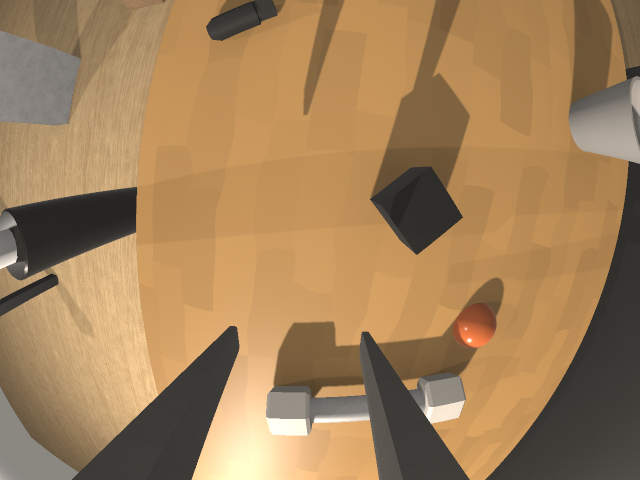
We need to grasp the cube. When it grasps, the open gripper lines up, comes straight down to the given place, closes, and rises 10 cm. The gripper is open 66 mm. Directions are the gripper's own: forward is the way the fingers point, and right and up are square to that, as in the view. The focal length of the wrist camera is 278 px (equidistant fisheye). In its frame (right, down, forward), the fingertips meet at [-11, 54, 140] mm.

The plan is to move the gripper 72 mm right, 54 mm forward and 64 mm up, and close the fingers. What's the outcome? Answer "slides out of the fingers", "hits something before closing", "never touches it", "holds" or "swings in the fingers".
holds

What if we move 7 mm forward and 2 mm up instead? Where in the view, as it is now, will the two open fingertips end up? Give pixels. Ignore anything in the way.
[241, 327] and [359, 332]

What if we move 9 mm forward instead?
[242, 329] and [358, 333]

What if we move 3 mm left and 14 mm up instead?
[230, 315] and [356, 320]

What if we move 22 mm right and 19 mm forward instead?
[282, 322] and [392, 323]
